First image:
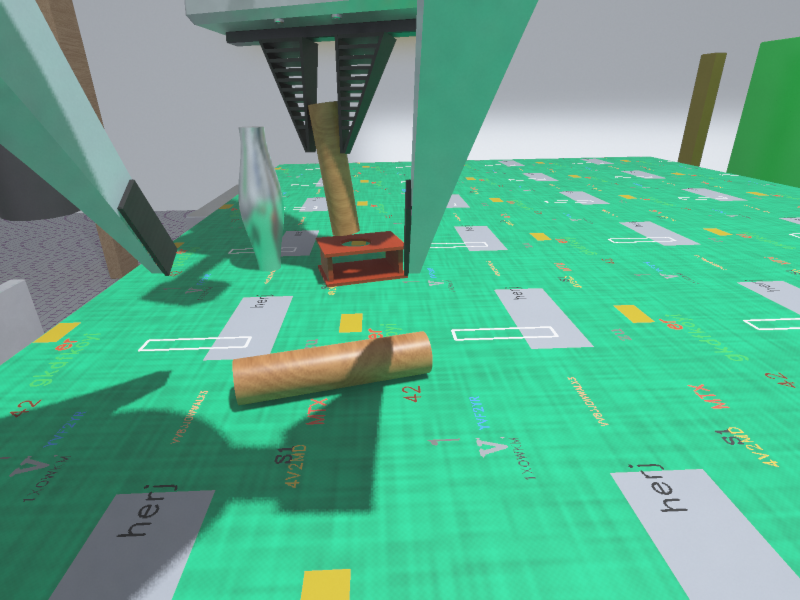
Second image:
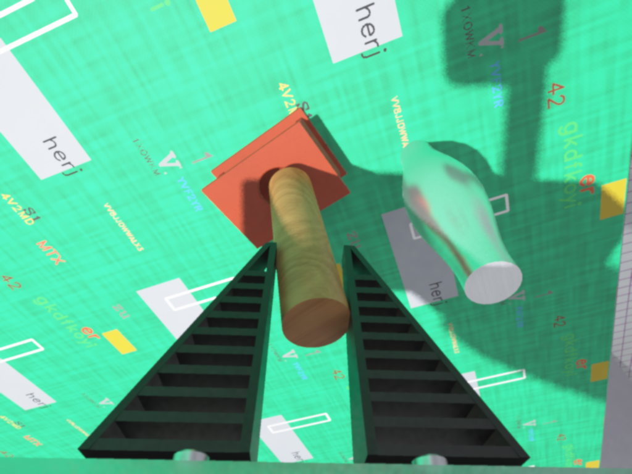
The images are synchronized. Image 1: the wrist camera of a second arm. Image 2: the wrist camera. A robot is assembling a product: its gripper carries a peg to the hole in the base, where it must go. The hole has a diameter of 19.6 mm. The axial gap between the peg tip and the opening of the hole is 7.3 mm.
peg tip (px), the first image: [346, 232]
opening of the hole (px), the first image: [356, 242]
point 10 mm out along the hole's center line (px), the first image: [355, 226]
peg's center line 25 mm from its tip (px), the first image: [339, 192]
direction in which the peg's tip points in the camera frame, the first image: [0.14, 0.92, 0.37]
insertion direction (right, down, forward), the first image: [0.02, 0.91, 0.41]
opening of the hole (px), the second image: [281, 188]
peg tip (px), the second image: [290, 187]
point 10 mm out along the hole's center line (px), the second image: [279, 200]
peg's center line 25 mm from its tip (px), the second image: [296, 218]
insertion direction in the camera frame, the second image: [-0.01, -0.56, 0.83]
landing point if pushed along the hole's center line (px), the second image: [291, 179]
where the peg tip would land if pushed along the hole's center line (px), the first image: [346, 243]

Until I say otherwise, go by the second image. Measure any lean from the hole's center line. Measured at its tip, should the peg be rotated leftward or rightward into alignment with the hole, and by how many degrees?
Rightward, 7°

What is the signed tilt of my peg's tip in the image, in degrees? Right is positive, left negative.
-7°

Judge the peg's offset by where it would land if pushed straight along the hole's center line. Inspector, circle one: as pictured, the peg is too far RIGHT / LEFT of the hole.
Right

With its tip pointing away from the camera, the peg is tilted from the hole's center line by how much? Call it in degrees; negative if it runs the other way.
1

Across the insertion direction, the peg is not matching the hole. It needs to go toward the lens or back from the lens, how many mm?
Back from the lens, 5.1 mm.

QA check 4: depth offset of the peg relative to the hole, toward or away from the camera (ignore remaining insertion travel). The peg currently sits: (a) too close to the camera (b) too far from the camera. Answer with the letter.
a

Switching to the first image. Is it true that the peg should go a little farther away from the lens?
Yes
